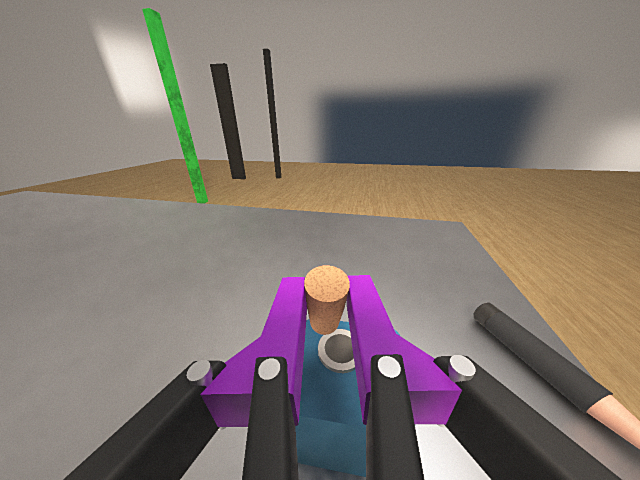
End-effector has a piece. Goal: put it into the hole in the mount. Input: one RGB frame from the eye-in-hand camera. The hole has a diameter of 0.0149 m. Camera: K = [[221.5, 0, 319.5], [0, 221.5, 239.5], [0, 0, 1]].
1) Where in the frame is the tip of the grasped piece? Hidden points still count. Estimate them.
(324, 320)

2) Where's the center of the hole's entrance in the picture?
(340, 347)

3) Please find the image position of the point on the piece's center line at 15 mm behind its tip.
(325, 299)

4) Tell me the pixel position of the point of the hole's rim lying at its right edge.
(356, 348)

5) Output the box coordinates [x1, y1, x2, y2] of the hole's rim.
[324, 334, 356, 363]

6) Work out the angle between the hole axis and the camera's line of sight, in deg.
36

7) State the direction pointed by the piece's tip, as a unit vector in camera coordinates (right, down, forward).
[-0.02, 0.75, 0.66]

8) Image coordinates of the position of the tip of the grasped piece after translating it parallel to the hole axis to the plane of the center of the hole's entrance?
(324, 352)

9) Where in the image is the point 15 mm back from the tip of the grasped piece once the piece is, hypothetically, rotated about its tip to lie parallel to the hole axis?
(324, 292)

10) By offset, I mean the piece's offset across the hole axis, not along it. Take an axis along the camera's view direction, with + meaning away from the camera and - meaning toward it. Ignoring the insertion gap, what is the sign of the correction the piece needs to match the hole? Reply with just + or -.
+

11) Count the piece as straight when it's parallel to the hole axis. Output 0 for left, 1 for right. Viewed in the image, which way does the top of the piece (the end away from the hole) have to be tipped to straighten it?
0

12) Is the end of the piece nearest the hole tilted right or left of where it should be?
left

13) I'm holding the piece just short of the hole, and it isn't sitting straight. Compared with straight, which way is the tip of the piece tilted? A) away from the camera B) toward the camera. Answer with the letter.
A

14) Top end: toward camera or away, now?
toward
